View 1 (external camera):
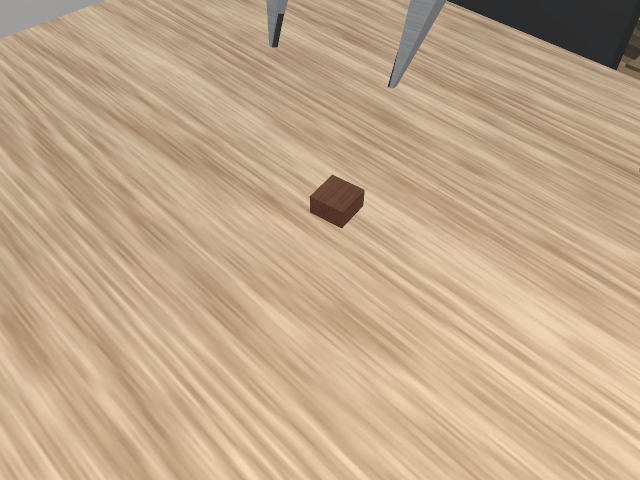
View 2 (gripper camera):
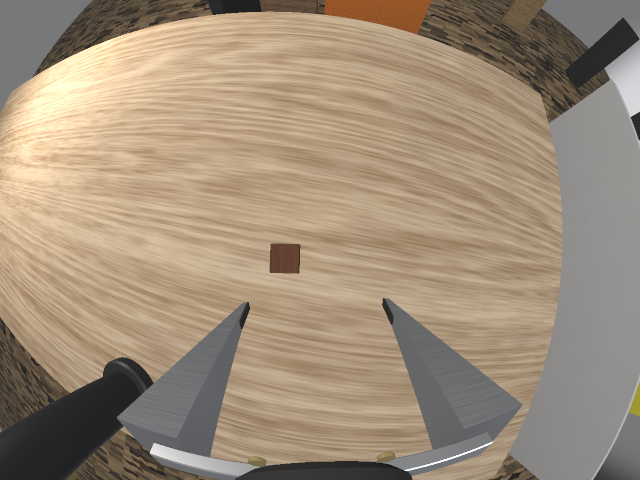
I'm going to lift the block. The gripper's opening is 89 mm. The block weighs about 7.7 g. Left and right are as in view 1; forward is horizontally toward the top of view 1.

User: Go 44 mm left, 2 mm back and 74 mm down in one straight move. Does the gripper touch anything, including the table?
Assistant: No.
